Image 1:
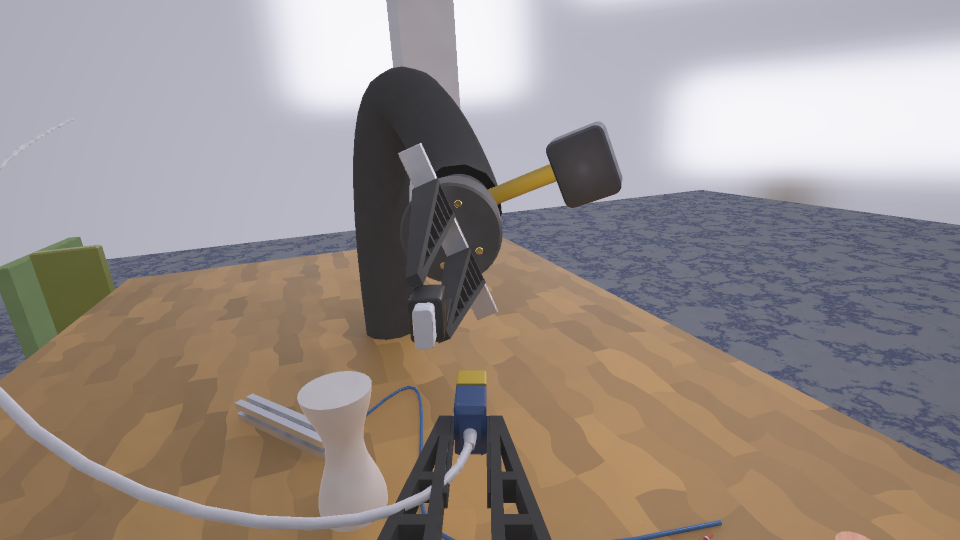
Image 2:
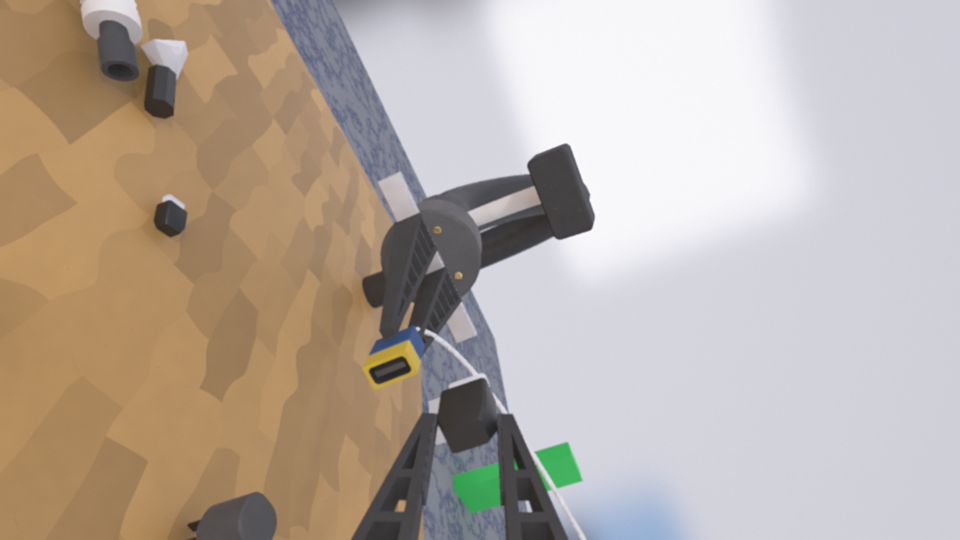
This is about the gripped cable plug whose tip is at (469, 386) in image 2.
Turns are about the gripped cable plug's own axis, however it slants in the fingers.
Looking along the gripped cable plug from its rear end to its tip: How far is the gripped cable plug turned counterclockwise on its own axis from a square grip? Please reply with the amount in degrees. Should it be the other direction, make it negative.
21

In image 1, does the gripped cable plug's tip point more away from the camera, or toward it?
toward

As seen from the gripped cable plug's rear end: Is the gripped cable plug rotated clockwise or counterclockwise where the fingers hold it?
counterclockwise

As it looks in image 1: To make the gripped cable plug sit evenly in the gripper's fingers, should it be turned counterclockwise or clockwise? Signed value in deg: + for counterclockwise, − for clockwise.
21
